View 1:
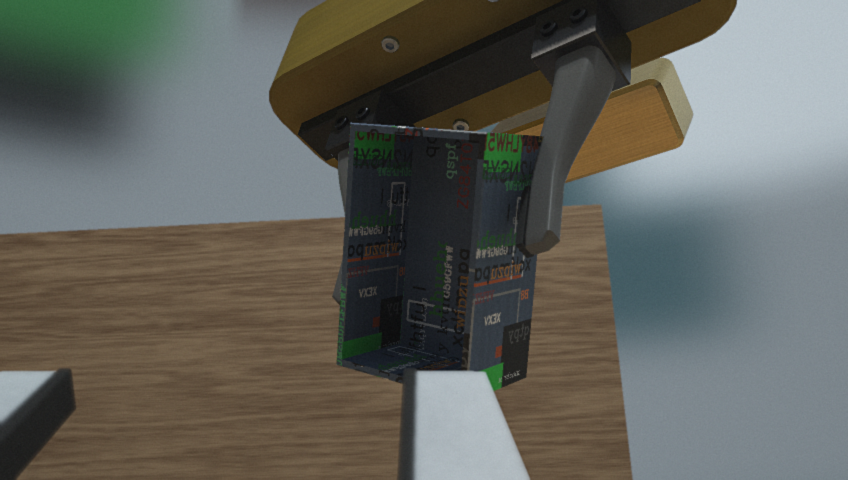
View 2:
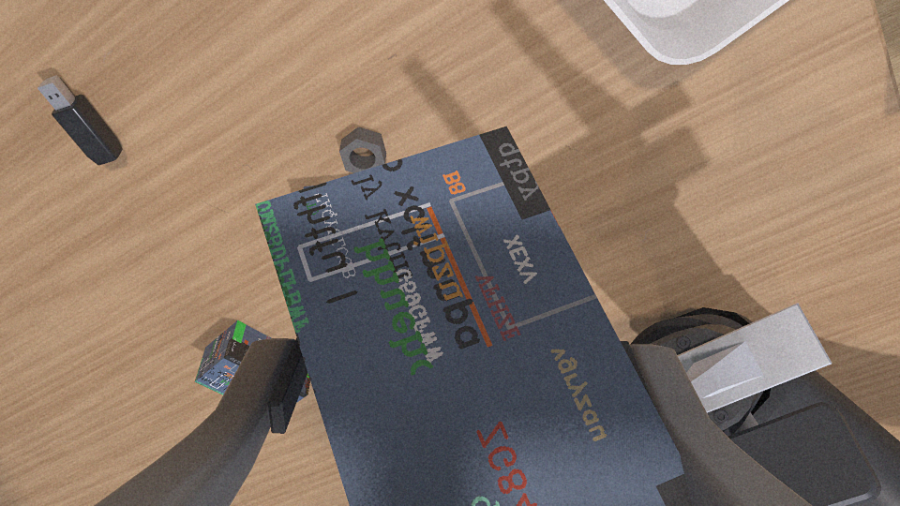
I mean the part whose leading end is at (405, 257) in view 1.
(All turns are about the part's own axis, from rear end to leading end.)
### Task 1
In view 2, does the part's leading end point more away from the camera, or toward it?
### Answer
Away
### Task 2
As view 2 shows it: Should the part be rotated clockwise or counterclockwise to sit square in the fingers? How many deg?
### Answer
Clockwise, 22.7°
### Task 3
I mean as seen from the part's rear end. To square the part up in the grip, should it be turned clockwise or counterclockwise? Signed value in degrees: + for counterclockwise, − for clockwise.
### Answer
-22.7
